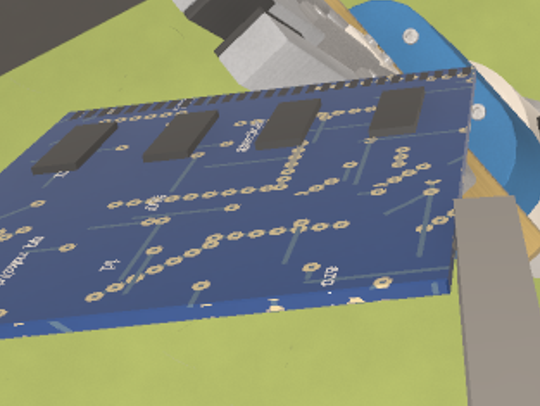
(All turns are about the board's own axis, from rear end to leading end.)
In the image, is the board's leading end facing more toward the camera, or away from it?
Away
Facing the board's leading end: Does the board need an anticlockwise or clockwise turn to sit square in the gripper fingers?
Anticlockwise
